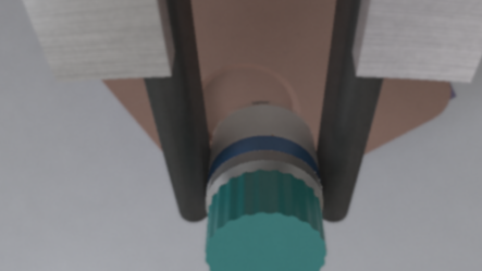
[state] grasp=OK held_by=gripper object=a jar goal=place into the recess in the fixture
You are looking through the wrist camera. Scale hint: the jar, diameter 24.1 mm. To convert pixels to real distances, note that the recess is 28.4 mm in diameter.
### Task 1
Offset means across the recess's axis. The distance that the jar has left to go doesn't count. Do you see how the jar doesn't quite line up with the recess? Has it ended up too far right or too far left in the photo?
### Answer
It's ended up too far right.

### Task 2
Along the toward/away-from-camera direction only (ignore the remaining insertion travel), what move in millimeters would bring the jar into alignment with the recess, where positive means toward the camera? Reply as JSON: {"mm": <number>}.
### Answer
{"mm": -7}

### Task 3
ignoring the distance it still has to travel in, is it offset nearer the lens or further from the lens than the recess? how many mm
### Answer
nearer the lens, 7 mm

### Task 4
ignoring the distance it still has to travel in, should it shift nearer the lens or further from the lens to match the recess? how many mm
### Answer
further from the lens, 7 mm

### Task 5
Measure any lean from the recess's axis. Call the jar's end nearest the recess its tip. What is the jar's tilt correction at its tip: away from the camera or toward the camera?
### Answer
The tip needs 7° away from the camera.
